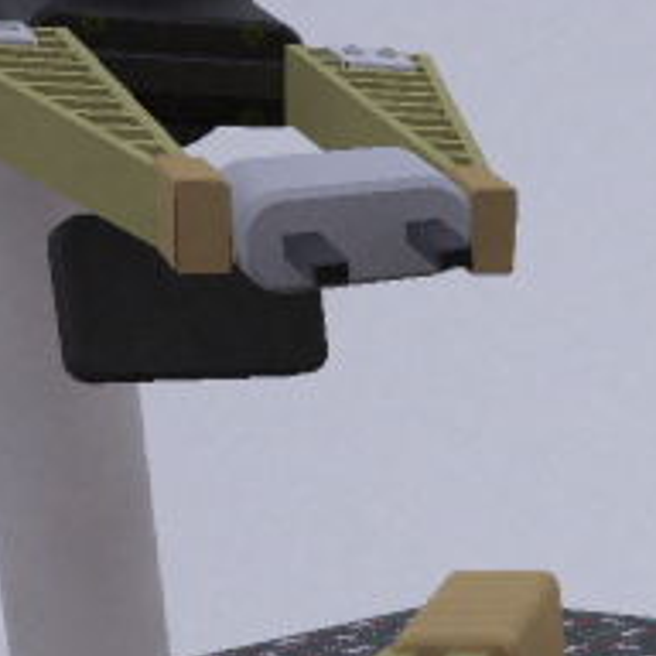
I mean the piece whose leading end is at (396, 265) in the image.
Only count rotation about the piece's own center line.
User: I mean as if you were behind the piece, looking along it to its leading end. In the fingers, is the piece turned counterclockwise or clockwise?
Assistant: Clockwise
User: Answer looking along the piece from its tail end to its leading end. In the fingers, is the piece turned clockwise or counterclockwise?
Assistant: Clockwise
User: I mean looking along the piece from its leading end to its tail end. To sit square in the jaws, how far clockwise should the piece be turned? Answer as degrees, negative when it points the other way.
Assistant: 7
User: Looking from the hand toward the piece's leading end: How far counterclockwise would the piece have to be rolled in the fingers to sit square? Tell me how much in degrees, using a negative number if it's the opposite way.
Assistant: 7
